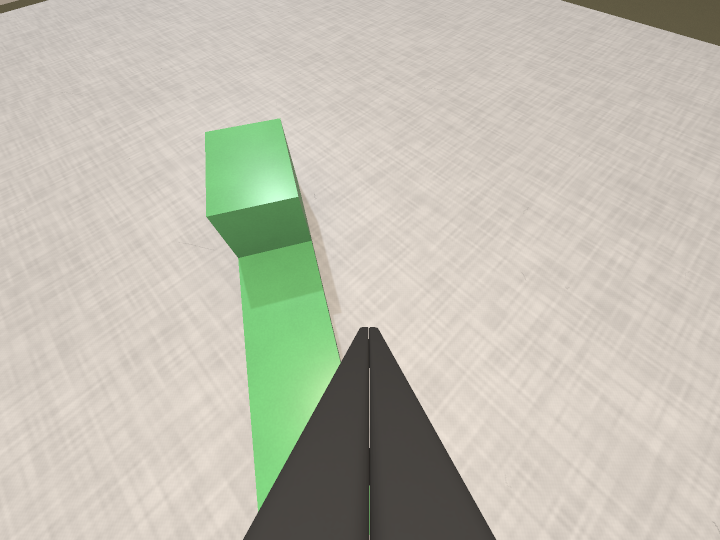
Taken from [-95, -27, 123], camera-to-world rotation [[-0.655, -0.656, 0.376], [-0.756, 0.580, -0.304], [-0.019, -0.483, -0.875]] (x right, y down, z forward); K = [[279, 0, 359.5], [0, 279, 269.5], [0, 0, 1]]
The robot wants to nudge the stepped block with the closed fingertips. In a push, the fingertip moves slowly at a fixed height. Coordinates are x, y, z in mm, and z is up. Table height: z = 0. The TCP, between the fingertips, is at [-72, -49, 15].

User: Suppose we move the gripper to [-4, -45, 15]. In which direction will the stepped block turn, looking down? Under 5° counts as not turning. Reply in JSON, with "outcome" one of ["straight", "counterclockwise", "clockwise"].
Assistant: {"outcome": "straight"}
